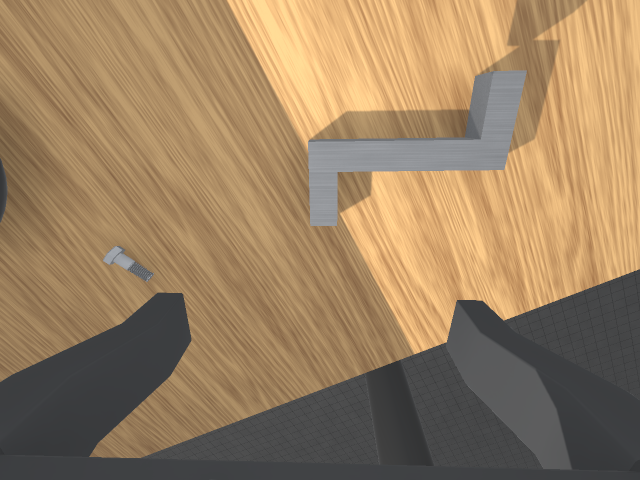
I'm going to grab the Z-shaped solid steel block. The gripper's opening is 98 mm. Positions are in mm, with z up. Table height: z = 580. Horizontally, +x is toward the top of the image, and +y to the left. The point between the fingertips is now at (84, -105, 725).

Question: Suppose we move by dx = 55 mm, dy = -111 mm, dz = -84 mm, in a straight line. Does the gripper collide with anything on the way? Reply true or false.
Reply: false

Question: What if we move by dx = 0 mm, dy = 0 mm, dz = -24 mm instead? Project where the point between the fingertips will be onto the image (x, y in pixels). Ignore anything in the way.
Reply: (319, 287)

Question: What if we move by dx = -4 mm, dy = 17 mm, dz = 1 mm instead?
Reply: (275, 330)

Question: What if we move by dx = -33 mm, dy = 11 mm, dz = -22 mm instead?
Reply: (297, 348)

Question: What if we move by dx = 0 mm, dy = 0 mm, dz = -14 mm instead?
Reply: (319, 299)

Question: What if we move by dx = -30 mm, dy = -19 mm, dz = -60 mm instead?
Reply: (352, 297)

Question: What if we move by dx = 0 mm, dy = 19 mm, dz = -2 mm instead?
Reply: (269, 317)

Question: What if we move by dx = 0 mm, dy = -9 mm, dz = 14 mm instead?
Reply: (345, 350)

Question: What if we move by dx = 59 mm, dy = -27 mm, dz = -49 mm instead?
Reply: (380, 143)
